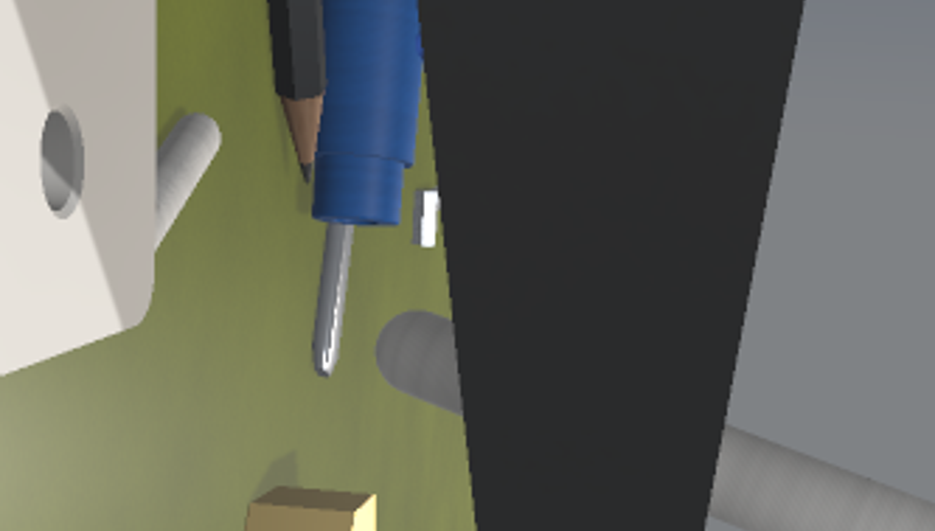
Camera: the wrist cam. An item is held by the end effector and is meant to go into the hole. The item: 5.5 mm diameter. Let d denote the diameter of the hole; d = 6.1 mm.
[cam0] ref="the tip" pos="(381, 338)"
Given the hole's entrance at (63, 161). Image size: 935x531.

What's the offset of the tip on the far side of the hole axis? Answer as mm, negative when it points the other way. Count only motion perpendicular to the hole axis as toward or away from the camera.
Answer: +6
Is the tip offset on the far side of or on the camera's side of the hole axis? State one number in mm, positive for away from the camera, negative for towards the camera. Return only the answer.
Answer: +6
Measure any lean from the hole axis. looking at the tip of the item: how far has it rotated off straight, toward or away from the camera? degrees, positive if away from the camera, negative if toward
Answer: +15°
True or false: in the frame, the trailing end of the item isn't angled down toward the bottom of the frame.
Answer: False
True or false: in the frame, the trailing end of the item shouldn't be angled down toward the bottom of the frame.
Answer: True
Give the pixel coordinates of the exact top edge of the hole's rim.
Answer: (64, 111)
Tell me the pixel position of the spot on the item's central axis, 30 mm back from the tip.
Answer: (822, 511)
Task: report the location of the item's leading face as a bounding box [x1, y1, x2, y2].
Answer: [371, 320, 390, 356]
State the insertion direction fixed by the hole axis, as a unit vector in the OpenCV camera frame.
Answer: [-0.99, -0.09, 0.11]
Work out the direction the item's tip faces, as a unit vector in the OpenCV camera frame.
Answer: [-0.88, -0.38, 0.30]
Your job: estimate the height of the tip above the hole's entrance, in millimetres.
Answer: 20 mm
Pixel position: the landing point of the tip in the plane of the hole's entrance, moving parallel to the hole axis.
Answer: (92, 316)
